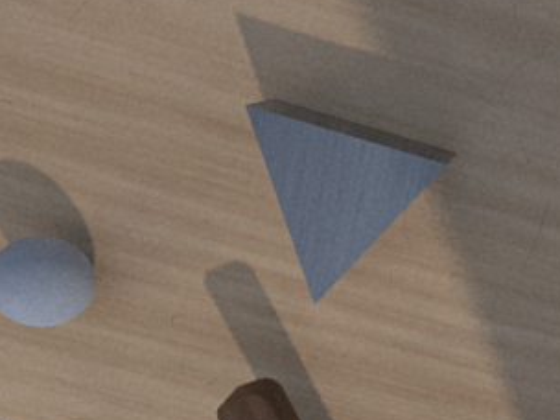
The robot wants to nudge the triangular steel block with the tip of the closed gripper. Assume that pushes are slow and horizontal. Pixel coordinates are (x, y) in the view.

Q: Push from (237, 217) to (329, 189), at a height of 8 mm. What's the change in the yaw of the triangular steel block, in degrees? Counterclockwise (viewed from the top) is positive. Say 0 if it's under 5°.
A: 0
